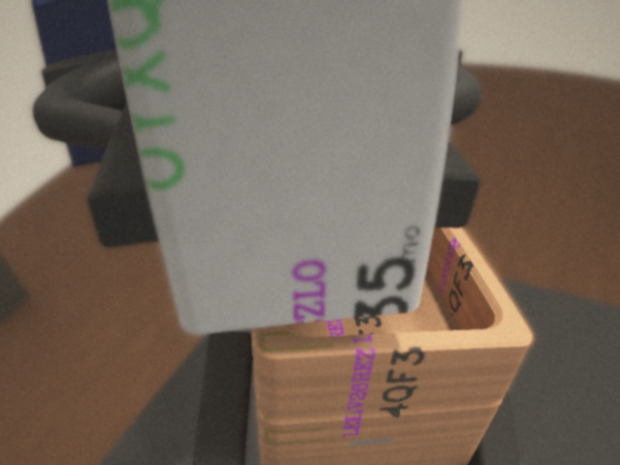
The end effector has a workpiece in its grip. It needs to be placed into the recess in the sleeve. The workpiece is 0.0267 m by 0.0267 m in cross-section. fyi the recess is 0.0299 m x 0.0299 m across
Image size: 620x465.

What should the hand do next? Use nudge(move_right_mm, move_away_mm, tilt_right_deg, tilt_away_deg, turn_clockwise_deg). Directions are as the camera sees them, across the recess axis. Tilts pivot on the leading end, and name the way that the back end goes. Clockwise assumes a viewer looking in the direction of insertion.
nudge(11.7, 8.9, 2, 2, 1)

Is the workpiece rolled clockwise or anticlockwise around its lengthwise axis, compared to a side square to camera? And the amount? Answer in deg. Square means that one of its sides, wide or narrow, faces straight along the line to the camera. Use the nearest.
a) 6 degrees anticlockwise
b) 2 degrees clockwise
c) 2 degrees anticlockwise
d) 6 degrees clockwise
a
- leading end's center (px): (289, 253)
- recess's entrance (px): (375, 260)
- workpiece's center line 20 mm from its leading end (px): (282, 100)
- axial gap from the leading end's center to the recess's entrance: 5.7 mm
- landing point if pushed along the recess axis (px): (289, 288)
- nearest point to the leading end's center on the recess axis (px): (380, 227)
